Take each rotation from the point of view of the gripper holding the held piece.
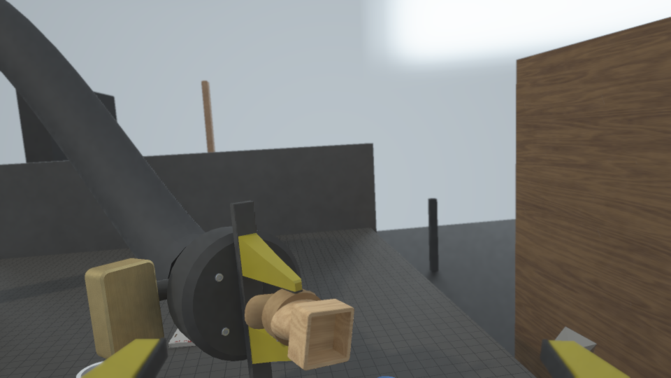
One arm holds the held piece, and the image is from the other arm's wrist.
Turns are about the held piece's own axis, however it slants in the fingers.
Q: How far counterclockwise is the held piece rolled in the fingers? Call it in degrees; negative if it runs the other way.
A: +10
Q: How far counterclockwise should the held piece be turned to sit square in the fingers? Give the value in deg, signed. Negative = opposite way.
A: -10
